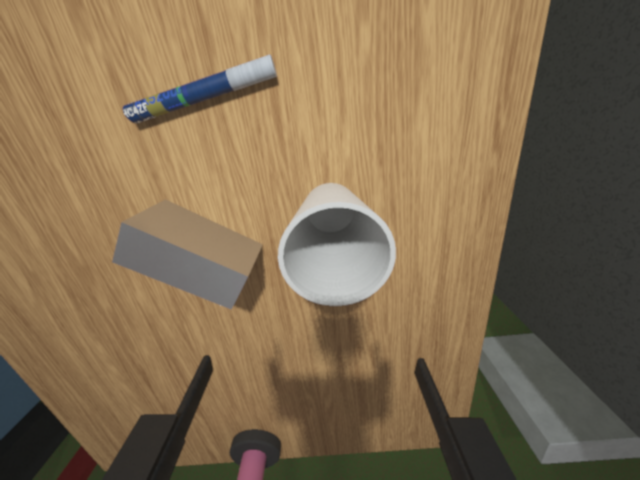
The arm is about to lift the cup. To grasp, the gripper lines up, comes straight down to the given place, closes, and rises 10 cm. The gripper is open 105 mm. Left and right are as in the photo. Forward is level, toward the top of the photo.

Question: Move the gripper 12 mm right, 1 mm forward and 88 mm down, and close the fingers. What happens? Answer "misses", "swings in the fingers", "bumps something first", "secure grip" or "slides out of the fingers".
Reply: secure grip

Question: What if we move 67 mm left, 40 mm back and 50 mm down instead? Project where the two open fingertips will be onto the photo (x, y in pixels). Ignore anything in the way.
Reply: [158, 343] and [296, 345]

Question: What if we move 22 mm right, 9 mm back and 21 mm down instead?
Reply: [265, 344] and [437, 346]

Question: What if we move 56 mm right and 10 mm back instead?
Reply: [322, 374] and [516, 377]

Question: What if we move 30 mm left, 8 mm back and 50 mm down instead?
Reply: [199, 310] and [347, 312]
